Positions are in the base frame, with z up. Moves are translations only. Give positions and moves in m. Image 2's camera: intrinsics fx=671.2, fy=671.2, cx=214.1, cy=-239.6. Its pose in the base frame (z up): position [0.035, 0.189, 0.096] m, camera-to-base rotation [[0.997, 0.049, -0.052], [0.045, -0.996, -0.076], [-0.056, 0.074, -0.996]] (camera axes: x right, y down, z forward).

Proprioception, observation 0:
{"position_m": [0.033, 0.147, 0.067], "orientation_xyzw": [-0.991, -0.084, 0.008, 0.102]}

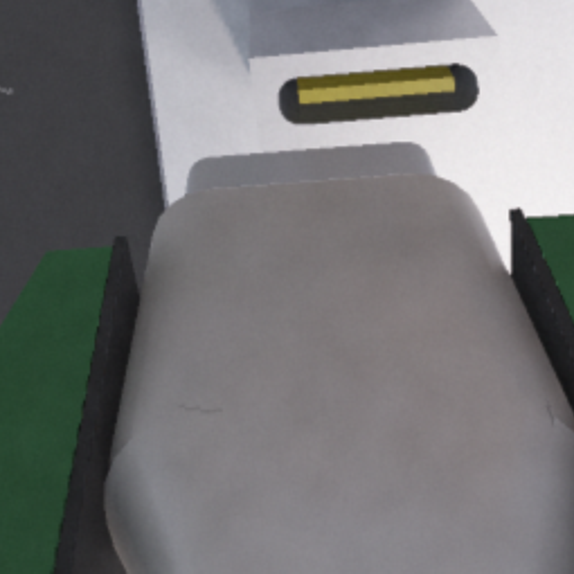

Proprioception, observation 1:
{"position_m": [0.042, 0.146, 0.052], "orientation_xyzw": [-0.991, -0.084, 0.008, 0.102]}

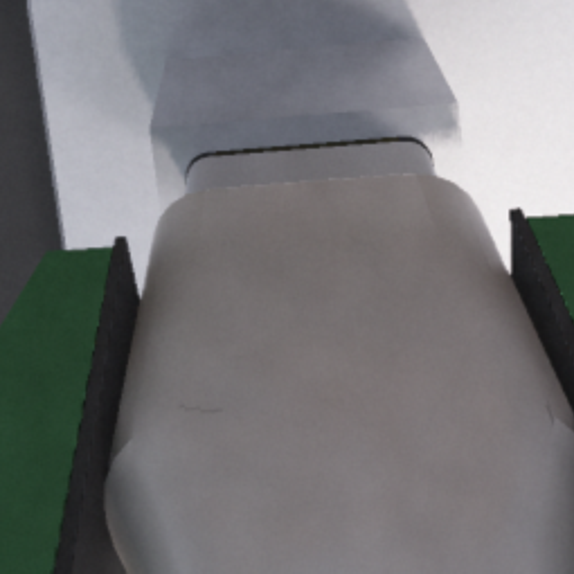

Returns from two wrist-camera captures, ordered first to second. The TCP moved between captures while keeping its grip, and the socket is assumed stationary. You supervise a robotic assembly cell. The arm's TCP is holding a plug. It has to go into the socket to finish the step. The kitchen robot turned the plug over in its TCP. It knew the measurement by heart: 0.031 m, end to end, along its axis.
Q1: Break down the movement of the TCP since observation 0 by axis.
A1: [0.009, -0.001, -0.015]
